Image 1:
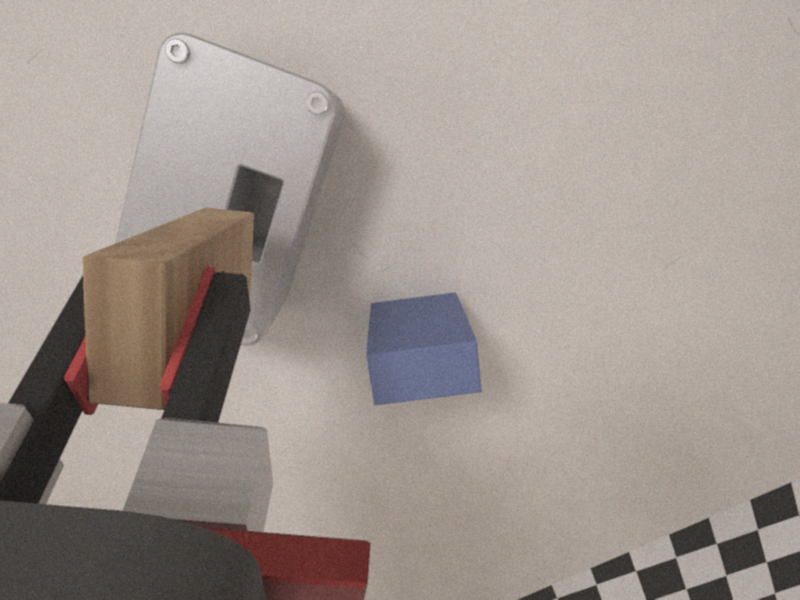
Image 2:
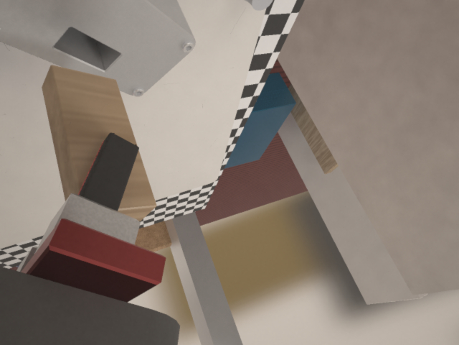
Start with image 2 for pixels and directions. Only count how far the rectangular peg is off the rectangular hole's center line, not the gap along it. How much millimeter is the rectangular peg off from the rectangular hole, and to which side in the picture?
7 mm to the left
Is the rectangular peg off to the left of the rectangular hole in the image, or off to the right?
It's off to the left.
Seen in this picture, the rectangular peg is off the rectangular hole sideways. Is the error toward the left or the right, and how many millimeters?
Toward the left, 7 mm
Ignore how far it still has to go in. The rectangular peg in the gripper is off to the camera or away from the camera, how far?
To the camera, 5 mm.
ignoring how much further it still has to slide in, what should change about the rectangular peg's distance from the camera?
make it farther
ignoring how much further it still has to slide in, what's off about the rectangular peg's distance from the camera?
it's too close
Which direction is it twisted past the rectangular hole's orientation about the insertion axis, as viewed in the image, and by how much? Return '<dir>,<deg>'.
counterclockwise,13
